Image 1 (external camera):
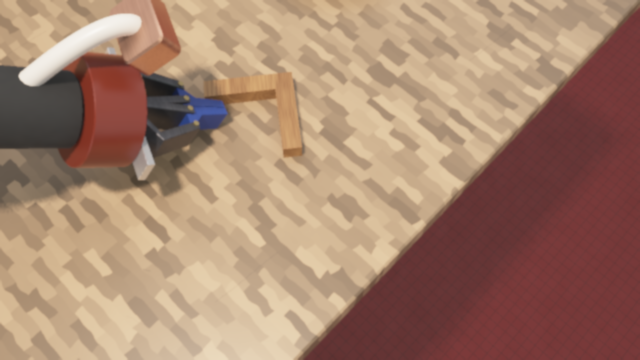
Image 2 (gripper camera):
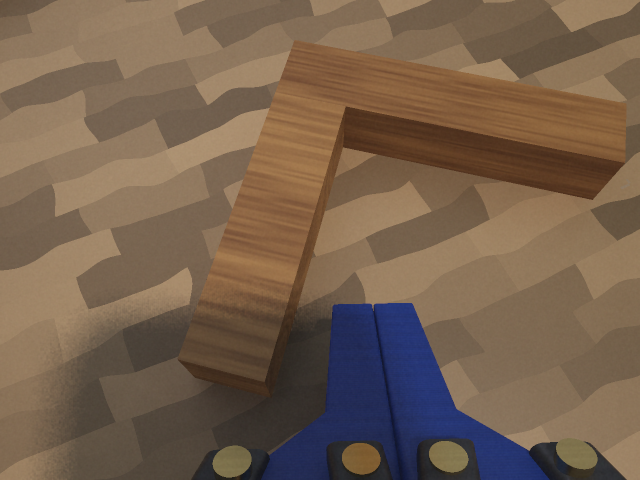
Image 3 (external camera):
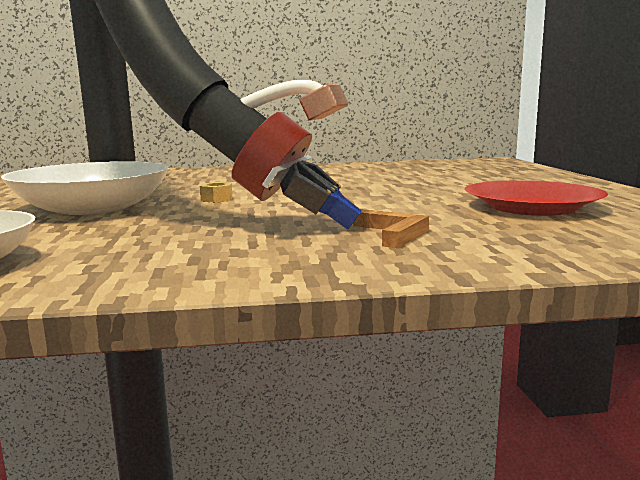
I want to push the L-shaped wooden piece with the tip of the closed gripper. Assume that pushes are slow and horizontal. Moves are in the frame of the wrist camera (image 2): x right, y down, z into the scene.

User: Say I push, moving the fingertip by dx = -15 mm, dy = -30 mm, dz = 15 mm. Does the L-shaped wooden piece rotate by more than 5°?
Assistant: Yes.
